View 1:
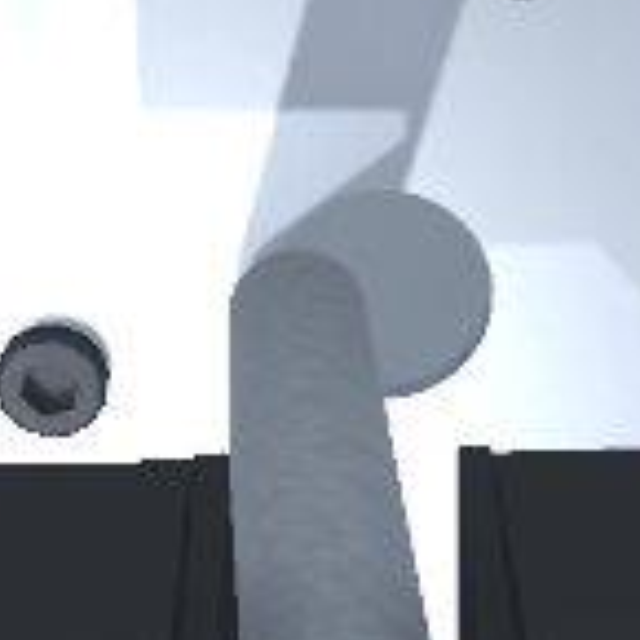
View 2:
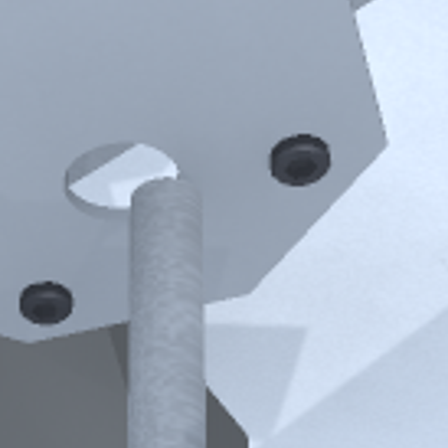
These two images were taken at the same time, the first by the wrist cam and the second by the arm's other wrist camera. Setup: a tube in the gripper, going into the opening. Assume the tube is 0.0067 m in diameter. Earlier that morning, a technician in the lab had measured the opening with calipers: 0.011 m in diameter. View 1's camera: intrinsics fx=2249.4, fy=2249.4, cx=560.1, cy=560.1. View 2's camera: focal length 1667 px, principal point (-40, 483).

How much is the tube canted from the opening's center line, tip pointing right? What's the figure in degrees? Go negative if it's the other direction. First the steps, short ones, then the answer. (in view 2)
Tip at (166, 200)
20 mm back along its center line: (166, 381)
If it were straight, that would be at (175, 374)
The difference has a component of 9.0 px left
At about 11.49 px/mm, that's 9.0 / 11.49 = 0.8 mm
Its rear end leans asin(0.8 / 20) = 2° that way, so its tip points right
Answer: +2

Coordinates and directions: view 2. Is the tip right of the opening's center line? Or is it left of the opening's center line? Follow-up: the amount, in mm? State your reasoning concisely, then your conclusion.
Tip at (166, 200), opening at (121, 182)
Gap along the axis ≈ 2.2 mm
Pushed straight in, it lands at (165, 182)
Its miss has a component of 43.8 px right
Scale that way ≈ 10.66 px/mm
Offset = 43.8 / 10.66 = 4.1 mm
Answer: Right, 4.1 mm

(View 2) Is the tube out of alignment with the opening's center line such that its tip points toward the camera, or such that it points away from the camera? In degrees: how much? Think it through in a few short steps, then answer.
If it were straight, the tube would be seen about 49° from end-on
It's seen about 52° from end-on
Its rear end leans 52 - 49 = 3° away from the camera, so its tip points toward the camera
Answer: Toward, 3°

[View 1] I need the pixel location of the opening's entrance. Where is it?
(382, 296)

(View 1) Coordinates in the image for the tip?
(297, 317)

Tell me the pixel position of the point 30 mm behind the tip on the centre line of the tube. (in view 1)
(323, 575)

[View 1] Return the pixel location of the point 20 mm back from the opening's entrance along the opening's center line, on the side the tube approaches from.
(397, 469)

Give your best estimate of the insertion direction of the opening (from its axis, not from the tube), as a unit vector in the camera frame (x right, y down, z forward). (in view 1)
[-0.10, -0.46, 0.88]

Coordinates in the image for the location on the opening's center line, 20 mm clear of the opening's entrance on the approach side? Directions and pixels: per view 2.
(127, 354)

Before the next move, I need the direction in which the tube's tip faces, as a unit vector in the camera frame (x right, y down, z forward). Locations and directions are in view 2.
[0.06, -0.88, 0.48]

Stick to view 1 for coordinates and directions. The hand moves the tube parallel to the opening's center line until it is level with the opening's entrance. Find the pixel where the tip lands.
(297, 300)
